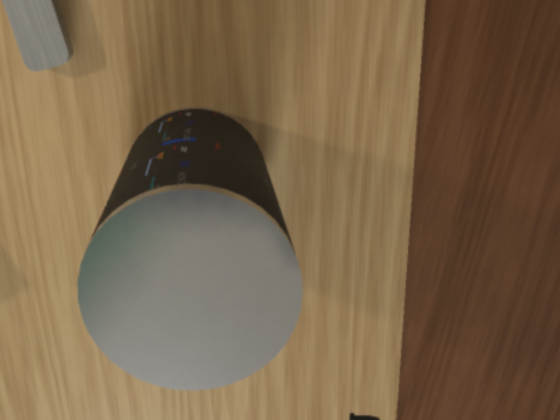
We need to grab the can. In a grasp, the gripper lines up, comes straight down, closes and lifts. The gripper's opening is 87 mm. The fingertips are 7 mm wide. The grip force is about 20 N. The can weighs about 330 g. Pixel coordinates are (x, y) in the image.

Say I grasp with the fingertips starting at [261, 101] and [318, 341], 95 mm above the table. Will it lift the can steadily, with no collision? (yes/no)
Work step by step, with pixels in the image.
Way in: clear.
The fingers overlap it by 27 mm from their tips.
They meet a corner or a slope.
That's too steep for friction to hold.
Answer: no
